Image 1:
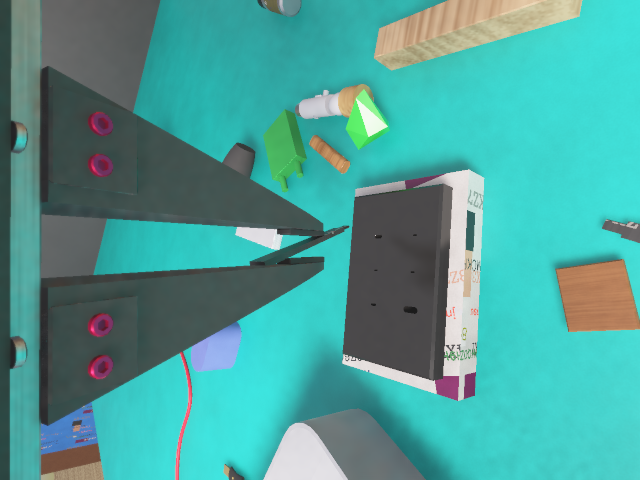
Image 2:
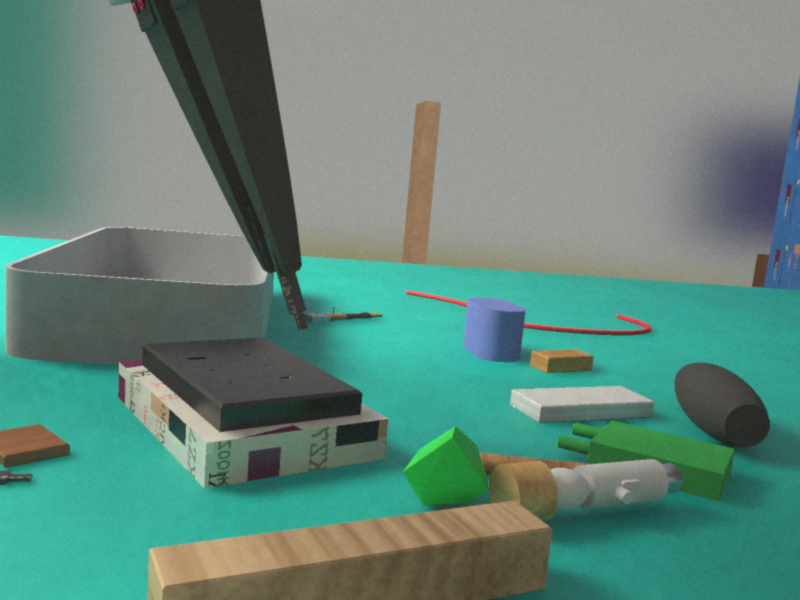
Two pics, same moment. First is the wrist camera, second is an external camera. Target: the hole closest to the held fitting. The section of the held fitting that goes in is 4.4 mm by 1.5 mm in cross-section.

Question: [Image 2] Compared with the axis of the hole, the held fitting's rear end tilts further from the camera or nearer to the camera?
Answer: further
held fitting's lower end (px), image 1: (346, 226)
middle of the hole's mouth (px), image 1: (378, 236)
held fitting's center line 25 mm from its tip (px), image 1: (319, 238)
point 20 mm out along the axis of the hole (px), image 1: (354, 231)
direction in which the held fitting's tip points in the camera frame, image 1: [0.57, -0.26, 0.78]
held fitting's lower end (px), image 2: (303, 329)
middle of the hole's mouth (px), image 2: (285, 377)
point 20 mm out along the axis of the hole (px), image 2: (288, 330)
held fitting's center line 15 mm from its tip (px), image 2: (292, 294)
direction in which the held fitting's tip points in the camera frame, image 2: [0.29, 0.95, -0.04]
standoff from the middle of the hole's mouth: 20.7 mm
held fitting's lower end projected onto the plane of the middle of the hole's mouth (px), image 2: (300, 378)
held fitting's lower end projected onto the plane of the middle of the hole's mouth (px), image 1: (371, 232)
